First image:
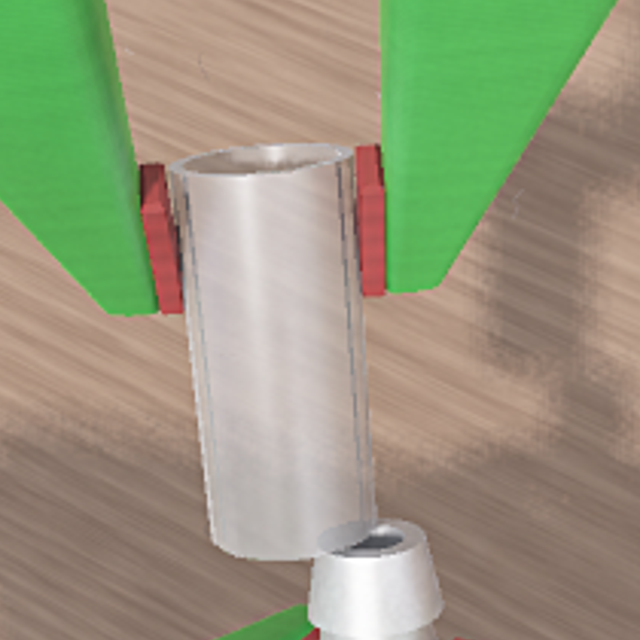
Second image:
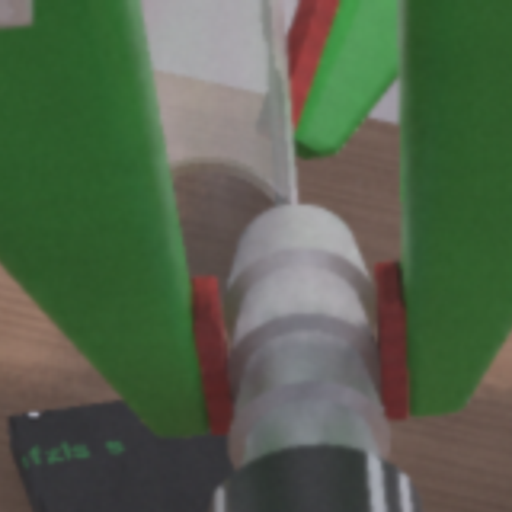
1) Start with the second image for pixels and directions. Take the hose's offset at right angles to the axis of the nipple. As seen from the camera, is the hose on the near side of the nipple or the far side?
near
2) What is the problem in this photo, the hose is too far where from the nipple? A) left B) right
A
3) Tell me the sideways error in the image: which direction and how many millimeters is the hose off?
Left, 7.4 mm
